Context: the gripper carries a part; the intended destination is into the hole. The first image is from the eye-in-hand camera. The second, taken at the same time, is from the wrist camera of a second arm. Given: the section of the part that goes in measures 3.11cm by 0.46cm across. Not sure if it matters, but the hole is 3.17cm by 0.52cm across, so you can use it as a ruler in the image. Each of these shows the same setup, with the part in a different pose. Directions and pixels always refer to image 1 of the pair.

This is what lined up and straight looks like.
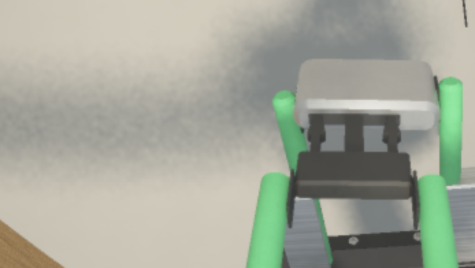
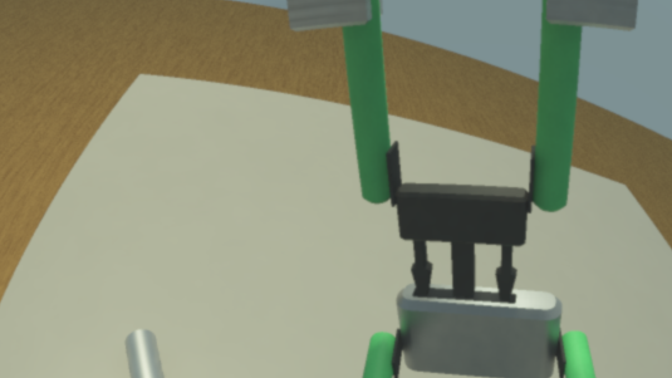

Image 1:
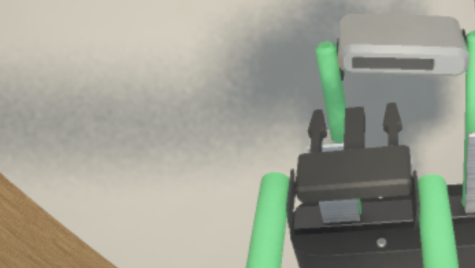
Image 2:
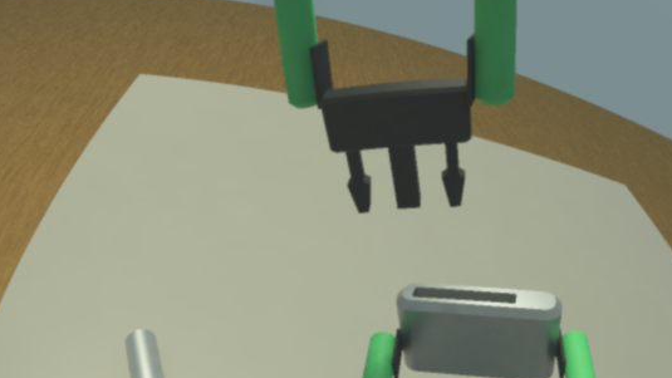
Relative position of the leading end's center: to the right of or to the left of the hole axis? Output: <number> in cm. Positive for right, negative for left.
-1.43
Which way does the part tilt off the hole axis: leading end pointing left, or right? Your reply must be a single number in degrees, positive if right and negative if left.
0.9
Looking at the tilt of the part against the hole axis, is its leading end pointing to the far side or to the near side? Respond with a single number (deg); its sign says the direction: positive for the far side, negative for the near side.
-8.0
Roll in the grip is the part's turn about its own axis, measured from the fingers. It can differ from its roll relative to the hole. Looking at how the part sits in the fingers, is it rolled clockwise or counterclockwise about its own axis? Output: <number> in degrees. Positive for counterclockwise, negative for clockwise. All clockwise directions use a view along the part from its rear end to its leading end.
8.9
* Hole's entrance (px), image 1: [393, 63]
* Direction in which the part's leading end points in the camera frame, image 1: [0.01, -0.79, 0.61]
